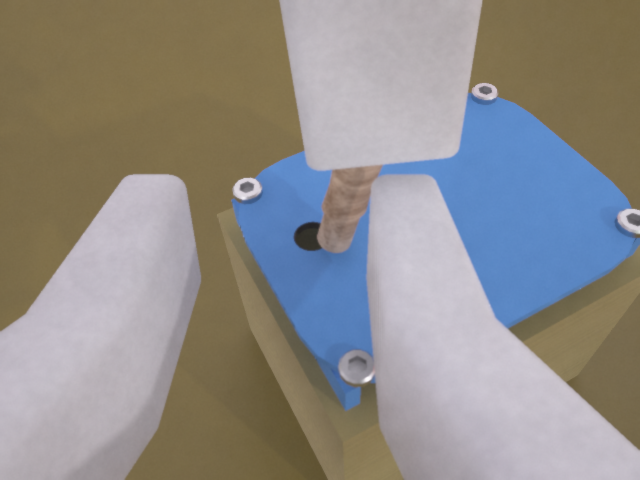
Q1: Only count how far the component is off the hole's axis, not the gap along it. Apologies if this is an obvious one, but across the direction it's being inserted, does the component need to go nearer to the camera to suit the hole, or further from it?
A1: further

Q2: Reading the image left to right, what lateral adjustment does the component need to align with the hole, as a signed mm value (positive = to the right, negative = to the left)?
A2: -4.3 mm

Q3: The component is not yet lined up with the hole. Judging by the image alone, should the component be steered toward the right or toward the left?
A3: Toward the left

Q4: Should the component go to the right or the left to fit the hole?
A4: It should go to the left.

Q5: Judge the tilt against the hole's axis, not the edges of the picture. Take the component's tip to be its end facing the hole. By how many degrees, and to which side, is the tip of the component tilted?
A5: 13.0° to the left

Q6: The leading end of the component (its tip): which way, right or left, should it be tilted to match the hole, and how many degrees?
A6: Right, 13.0°

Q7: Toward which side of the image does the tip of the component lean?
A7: Left
